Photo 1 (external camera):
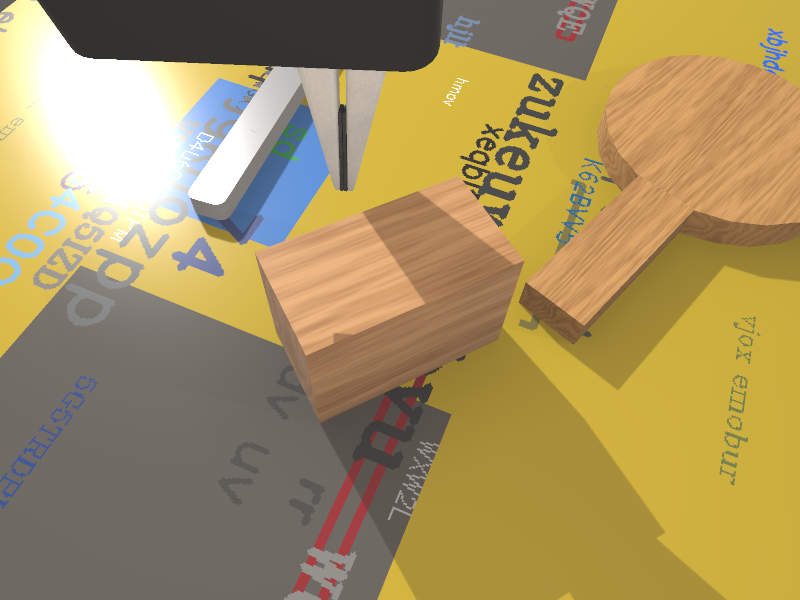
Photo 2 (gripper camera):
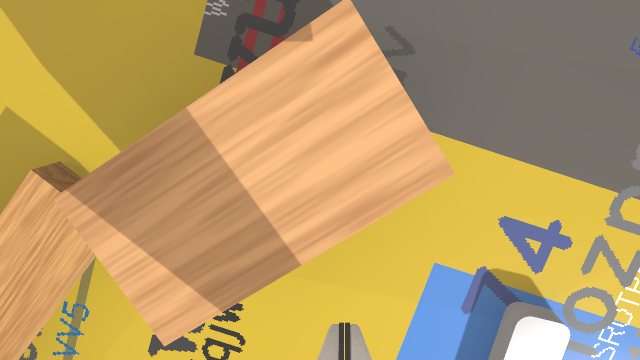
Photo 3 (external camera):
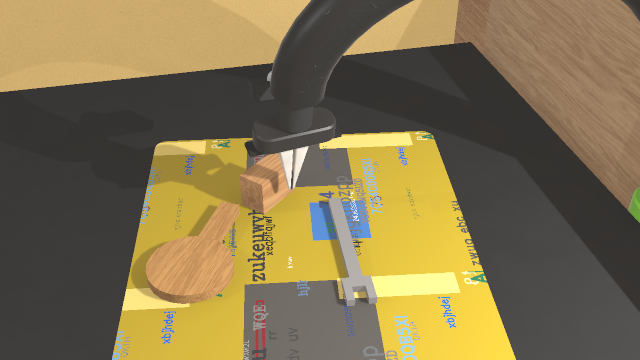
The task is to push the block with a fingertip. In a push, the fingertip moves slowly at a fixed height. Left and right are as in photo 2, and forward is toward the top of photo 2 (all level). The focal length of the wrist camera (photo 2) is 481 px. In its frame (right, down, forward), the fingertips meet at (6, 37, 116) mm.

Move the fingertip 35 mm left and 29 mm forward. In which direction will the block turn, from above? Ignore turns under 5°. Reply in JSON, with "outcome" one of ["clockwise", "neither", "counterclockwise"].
{"outcome": "clockwise"}

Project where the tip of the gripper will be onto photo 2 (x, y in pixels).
(196, 213)

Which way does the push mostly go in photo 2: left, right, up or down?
left

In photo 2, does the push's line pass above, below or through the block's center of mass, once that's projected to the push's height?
Below it
